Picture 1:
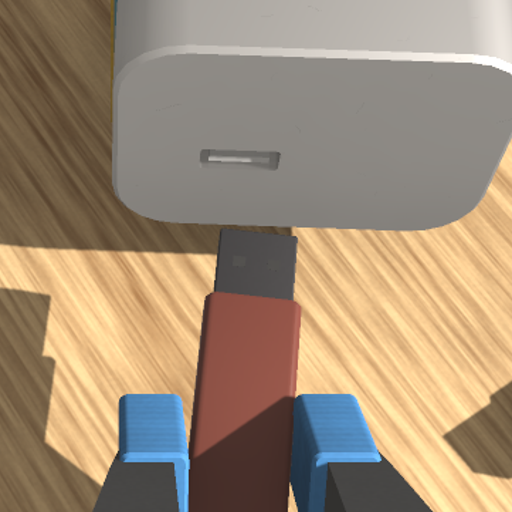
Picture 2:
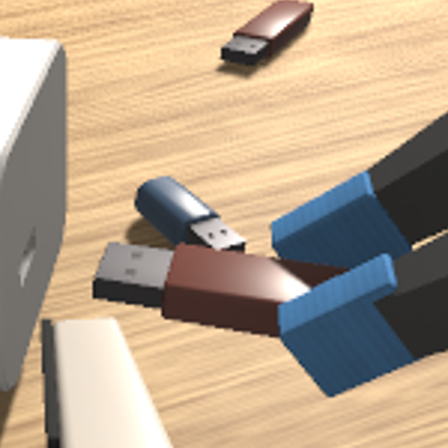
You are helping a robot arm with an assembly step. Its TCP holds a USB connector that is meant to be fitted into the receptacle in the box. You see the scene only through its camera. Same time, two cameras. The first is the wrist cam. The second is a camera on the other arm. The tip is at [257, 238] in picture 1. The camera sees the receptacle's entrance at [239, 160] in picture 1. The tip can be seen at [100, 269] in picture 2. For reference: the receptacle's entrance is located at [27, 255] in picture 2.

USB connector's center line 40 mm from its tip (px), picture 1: [236, 480]
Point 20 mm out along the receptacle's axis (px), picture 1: [240, 269]
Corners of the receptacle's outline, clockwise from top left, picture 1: [200, 149], [281, 151], [277, 170], [198, 167]
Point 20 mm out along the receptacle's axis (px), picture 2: [143, 266]
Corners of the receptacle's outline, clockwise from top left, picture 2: [34, 224], [35, 248], [20, 288], [19, 264]
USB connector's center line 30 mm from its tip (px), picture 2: [276, 297]
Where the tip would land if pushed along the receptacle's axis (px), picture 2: [32, 262]
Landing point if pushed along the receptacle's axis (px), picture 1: [256, 173]
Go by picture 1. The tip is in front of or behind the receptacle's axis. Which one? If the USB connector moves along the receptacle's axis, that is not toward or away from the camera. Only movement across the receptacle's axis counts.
Behind
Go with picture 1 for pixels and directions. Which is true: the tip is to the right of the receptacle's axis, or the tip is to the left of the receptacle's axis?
Right
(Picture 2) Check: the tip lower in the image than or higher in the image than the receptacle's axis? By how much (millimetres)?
Lower, 1.1 mm
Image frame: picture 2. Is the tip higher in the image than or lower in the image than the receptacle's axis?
Lower
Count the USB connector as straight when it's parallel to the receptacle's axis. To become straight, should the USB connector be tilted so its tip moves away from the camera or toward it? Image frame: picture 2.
It should be tilted so its tip moves toward the camera.
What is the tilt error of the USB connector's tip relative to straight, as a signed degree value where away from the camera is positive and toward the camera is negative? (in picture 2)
+3°
